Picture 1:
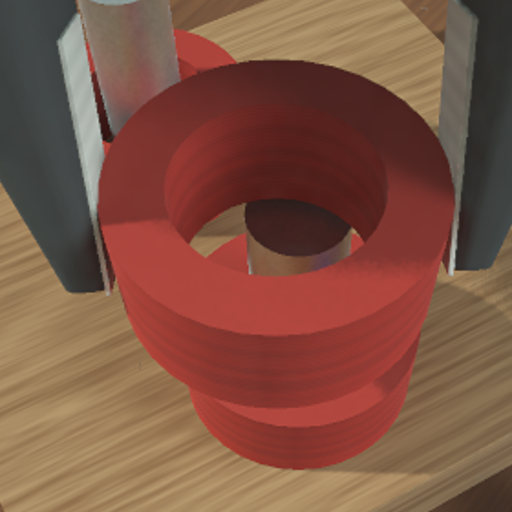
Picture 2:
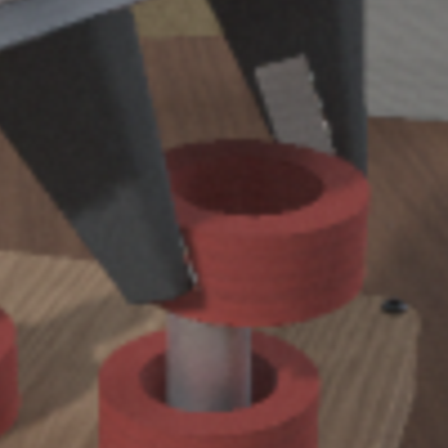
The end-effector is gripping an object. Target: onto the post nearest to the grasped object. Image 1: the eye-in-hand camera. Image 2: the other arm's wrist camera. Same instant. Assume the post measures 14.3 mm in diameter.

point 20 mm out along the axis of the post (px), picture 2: (211, 140)
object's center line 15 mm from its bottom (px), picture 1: (276, 187)
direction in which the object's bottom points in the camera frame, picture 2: [-0.02, 0.89, 0.45]
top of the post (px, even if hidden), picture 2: (210, 252)
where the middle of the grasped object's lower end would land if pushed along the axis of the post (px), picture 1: (277, 278)
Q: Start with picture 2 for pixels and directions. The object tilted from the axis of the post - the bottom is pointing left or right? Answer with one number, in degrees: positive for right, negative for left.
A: -1
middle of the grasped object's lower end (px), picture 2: (244, 272)
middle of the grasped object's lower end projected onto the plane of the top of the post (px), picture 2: (244, 277)
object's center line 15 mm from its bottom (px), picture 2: (247, 186)
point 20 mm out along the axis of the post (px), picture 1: (299, 85)
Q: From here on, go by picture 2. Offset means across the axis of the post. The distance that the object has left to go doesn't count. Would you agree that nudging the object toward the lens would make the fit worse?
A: Yes
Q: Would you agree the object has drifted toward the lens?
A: Yes
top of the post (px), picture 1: (298, 213)
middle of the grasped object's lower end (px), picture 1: (277, 273)
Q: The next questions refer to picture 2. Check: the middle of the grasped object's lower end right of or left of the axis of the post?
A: right
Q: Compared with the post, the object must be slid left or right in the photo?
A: Left
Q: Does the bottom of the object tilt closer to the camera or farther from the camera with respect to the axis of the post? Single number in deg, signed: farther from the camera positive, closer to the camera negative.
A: 0
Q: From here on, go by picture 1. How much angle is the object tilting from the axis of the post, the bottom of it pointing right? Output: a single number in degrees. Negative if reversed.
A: -1
